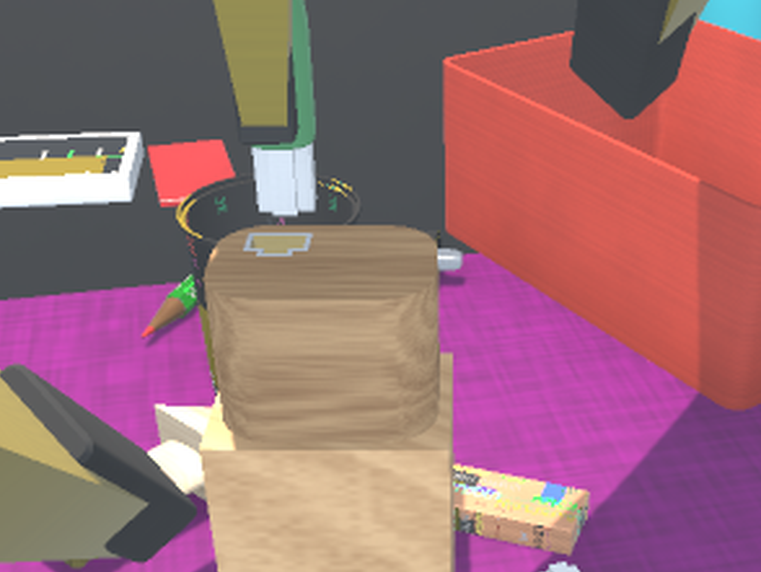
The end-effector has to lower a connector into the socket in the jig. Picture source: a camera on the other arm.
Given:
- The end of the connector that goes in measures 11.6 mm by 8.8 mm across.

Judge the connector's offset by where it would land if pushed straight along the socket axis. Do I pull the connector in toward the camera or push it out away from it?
Push it out away from the camera, 7 mm.

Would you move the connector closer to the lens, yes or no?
No

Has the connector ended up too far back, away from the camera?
No

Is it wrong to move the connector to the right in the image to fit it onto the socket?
Yes

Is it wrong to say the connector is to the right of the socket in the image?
No

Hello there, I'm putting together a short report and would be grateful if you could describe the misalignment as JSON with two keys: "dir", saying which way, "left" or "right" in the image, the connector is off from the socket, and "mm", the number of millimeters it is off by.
{"dir": "right", "mm": 3}
